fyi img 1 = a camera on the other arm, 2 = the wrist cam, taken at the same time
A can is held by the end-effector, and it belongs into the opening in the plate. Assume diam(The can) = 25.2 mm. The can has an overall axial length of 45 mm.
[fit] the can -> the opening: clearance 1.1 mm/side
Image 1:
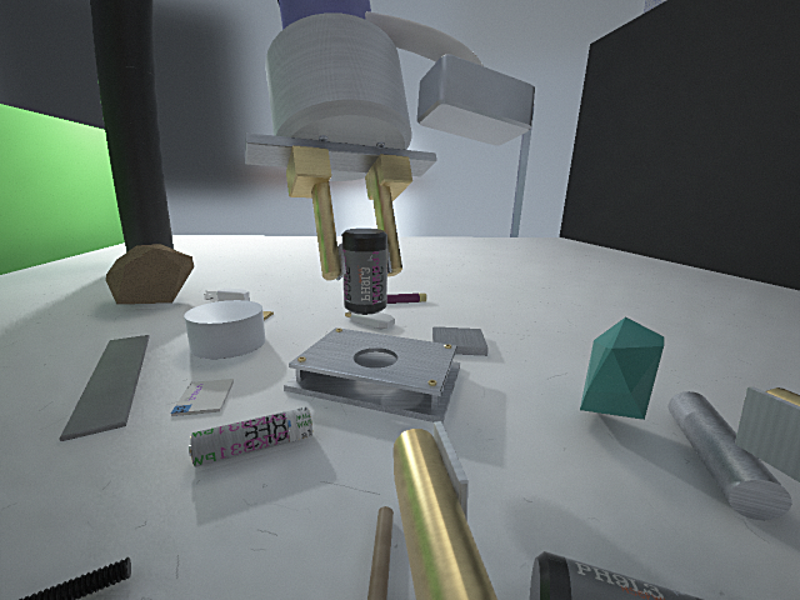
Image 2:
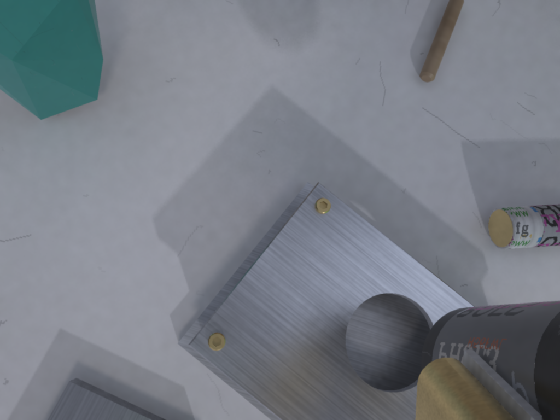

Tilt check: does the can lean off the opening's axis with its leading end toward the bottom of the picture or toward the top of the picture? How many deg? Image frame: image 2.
Down, 2.0°
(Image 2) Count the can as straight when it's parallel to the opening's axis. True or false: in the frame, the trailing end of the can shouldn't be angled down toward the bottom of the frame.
False
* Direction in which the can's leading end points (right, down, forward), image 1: [-0.02, 0.94, 0.33]
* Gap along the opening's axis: 31.5 mm
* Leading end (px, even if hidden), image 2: [470, 366]
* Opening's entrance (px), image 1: [375, 357]
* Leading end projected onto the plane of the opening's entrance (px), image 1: [365, 356]
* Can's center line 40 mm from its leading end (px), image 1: [364, 240]
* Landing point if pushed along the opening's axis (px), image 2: [410, 353]
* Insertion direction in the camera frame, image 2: [-0.14, 0.21, 0.97]
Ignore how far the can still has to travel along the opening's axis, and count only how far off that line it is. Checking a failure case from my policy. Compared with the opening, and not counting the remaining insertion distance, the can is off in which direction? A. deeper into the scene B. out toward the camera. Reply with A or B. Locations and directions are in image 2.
A
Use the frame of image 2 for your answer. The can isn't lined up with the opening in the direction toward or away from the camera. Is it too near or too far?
Too far
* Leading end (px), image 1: [365, 308]
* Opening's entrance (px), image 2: [391, 341]
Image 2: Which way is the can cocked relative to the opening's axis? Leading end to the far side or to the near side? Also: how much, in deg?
Near side, 0.8°
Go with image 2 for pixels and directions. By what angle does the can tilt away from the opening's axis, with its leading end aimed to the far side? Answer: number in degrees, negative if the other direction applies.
-0.8
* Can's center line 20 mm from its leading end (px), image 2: [534, 375]
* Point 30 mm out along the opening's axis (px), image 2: [443, 350]
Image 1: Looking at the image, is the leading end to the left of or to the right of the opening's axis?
Left
